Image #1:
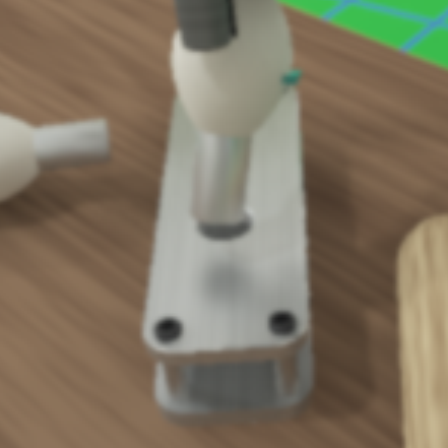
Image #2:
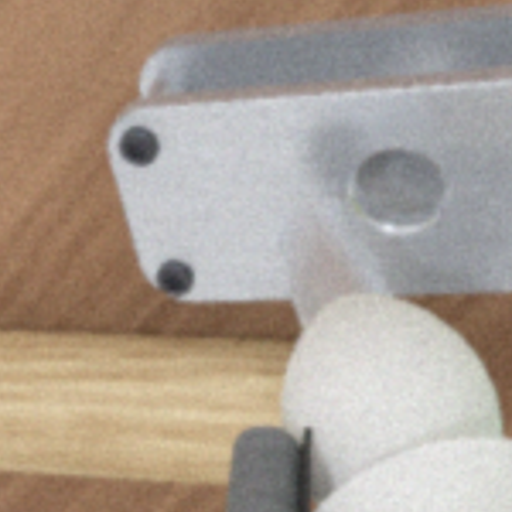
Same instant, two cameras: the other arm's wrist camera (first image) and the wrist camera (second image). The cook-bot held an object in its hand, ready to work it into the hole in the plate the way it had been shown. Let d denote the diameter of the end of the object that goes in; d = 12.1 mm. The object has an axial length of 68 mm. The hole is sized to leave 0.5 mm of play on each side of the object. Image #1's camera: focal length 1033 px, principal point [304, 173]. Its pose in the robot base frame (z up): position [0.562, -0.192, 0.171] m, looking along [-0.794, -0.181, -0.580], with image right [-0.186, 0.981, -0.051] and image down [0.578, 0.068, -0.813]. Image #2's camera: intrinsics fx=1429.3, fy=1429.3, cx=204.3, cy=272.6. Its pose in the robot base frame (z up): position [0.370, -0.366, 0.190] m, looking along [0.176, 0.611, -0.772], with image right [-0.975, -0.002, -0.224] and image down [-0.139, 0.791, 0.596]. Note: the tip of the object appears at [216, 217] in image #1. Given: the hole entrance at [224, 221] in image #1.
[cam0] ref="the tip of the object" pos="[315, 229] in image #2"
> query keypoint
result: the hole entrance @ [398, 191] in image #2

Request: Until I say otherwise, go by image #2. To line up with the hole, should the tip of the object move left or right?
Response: Right
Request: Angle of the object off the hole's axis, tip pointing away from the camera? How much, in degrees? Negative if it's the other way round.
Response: -2
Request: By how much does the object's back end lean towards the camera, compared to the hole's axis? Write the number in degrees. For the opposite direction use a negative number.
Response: -2
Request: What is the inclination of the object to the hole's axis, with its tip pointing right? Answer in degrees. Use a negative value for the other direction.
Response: -25
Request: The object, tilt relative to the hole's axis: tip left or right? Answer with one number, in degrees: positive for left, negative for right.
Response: 25
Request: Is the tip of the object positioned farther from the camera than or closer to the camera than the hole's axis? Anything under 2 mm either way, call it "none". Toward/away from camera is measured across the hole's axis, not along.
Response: Farther
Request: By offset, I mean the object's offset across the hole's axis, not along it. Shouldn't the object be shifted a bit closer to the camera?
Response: Yes
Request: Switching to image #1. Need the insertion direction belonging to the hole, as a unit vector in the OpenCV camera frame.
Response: [0.05, 0.81, 0.58]
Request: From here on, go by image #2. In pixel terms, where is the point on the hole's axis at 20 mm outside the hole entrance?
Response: [379, 277]
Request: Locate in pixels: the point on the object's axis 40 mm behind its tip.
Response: [401, 450]
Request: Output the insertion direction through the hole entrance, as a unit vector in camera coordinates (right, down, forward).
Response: [0.22, -0.60, 0.77]
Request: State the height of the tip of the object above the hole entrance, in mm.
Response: 9.4 mm
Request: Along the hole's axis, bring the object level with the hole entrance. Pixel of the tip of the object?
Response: [326, 192]
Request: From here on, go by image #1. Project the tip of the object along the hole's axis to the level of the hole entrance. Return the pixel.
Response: [220, 249]
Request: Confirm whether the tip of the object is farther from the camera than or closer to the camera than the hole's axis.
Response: Closer
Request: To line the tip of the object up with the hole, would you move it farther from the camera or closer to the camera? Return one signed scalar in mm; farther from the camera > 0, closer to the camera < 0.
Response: 10.1
